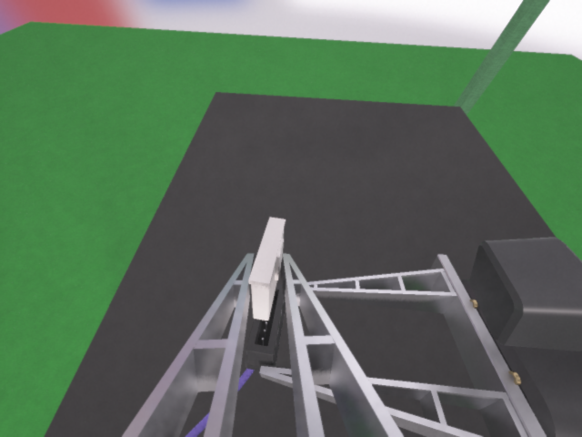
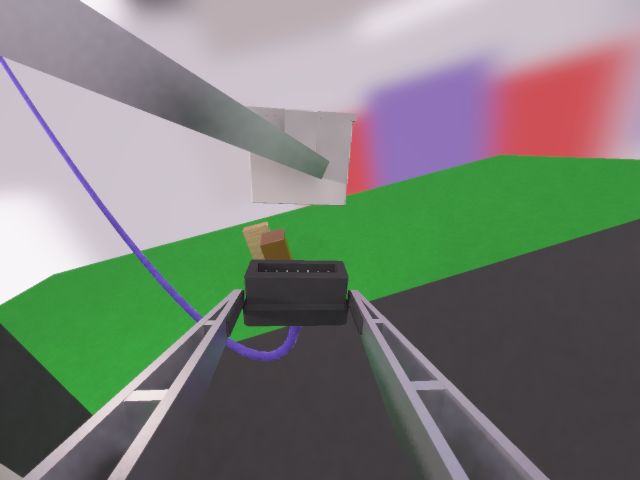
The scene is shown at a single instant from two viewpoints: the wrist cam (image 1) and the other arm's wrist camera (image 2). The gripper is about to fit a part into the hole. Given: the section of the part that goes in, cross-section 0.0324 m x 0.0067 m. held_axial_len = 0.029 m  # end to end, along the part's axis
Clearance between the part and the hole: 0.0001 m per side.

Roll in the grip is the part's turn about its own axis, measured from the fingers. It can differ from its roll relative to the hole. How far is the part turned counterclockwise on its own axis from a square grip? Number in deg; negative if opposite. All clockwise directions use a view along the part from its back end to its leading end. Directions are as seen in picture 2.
-11
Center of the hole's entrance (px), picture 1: x=268, y=313
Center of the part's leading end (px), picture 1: x=268, y=286
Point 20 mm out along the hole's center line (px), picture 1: x=268, y=294
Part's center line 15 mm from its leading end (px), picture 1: x=269, y=267
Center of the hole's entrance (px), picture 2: x=297, y=267
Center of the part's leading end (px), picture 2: x=299, y=202
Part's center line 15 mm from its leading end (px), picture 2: x=300, y=158
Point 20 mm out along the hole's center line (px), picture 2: x=298, y=220
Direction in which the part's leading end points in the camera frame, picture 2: [-0.05, 0.92, 0.40]
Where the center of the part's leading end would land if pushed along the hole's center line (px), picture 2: x=297, y=267
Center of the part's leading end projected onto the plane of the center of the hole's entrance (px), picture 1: x=268, y=313
